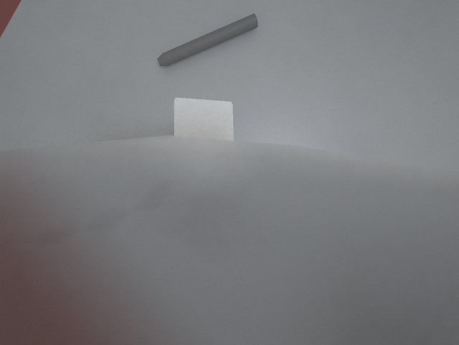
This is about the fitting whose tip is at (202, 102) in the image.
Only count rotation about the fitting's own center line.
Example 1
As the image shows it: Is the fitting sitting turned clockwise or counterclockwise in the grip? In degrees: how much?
11 deg clockwise

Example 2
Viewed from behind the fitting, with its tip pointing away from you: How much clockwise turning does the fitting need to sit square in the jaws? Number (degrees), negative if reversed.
-11

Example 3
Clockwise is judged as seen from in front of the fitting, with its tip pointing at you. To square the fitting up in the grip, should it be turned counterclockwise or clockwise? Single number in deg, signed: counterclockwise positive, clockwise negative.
-11
